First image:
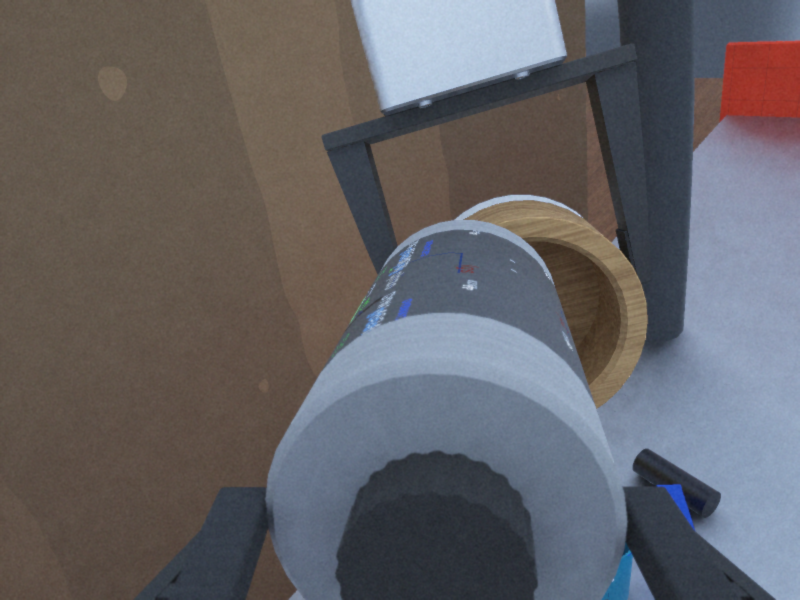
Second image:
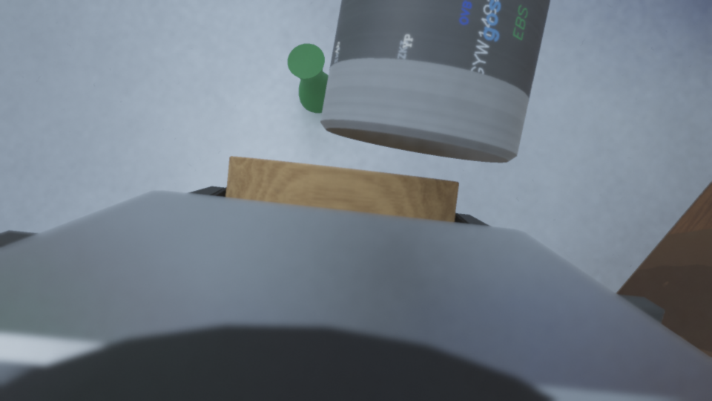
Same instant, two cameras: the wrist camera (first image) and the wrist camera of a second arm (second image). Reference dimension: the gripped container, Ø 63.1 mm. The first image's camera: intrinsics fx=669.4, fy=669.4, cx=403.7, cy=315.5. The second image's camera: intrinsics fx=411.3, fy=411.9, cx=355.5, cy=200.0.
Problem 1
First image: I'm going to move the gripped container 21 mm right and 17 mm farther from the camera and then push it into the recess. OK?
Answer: Not yet. Swing the gripped container's rear end 4° right, pivoting on its leading end. Then make that move, and slide it straight in.
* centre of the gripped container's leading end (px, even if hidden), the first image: [463, 309]
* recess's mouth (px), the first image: [532, 329]
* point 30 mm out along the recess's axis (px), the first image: [544, 361]
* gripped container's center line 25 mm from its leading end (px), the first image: [461, 334]
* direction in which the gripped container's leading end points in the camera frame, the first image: [0.12, -0.32, 0.94]
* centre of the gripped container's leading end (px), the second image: [414, 146]
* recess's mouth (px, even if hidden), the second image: [345, 169]
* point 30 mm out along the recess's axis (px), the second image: [354, 87]
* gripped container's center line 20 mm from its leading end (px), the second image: [426, 85]
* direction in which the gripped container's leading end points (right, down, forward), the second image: [-0.18, 0.98, 0.08]
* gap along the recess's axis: 10 mm
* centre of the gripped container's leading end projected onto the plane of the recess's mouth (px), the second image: [410, 176]
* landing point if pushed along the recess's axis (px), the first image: [462, 300]
